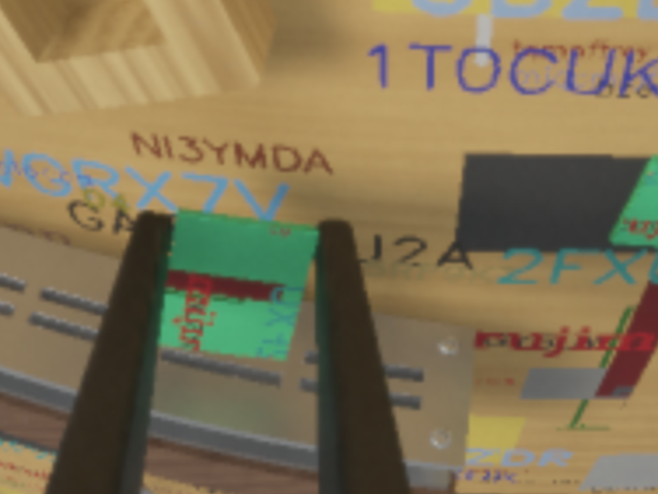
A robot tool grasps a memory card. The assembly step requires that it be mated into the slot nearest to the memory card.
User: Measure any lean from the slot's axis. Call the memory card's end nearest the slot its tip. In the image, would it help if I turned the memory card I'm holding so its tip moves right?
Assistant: Yes
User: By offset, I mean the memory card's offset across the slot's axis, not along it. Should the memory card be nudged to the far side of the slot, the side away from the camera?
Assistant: Yes
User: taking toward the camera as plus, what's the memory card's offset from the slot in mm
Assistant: +2 mm
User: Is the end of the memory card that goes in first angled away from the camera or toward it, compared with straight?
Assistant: toward
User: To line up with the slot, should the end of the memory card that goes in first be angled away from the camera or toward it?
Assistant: away
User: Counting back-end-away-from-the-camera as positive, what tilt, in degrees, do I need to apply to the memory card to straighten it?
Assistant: -18 degrees
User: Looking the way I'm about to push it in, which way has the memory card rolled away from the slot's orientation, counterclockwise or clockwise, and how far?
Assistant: Counterclockwise, 9°.
